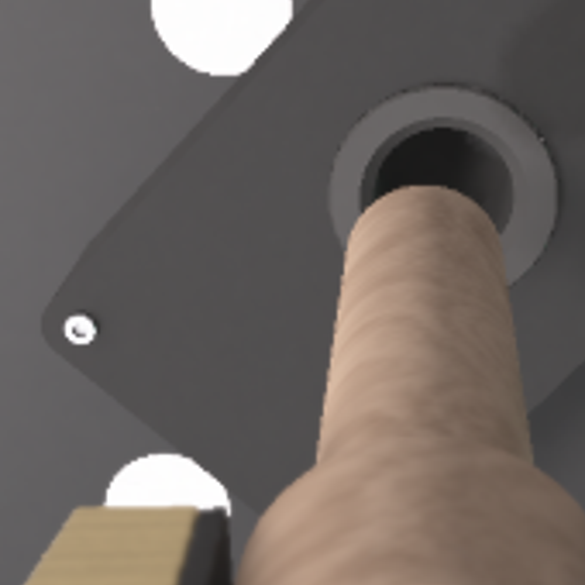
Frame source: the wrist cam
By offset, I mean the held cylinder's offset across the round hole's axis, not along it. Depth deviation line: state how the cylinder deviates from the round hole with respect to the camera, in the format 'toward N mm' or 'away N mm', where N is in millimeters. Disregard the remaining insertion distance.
toward 2.8 mm

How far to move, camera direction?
2.8 mm away from the camera.

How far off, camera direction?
2.8 mm too close to the camera.

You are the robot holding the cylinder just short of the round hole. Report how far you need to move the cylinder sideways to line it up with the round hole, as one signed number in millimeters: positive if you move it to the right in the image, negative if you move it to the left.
+2.2 mm

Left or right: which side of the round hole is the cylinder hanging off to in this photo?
left

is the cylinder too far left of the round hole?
yes
